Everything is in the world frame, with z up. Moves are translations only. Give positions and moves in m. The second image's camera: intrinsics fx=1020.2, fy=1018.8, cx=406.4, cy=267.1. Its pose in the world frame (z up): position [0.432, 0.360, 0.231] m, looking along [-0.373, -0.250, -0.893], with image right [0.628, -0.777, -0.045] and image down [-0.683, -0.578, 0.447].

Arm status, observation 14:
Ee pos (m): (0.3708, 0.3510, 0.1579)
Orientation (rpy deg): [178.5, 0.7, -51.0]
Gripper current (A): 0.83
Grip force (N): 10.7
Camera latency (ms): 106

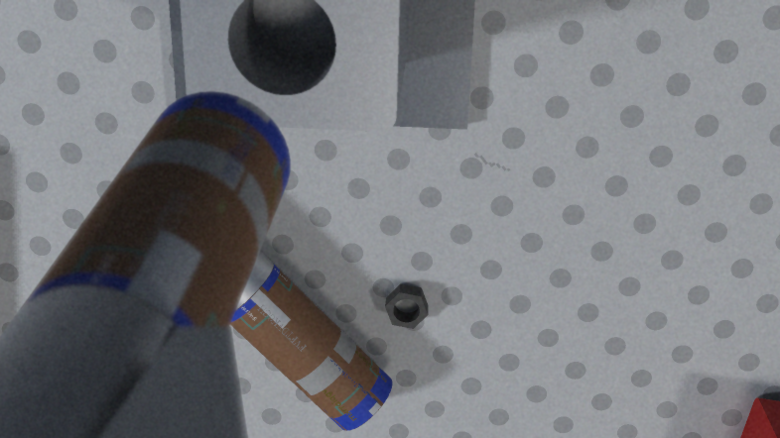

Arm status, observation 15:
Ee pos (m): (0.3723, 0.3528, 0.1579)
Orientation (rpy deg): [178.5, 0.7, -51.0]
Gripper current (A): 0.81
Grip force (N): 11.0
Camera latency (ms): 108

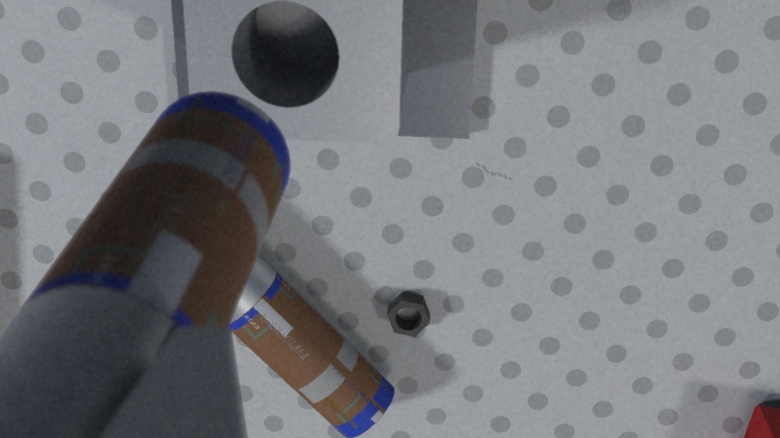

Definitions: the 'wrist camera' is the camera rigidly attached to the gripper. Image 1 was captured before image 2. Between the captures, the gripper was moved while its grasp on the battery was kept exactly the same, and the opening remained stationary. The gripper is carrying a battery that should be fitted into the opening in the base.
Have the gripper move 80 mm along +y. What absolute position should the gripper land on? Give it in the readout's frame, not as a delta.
(0.3723, 0.4328, 0.1579)
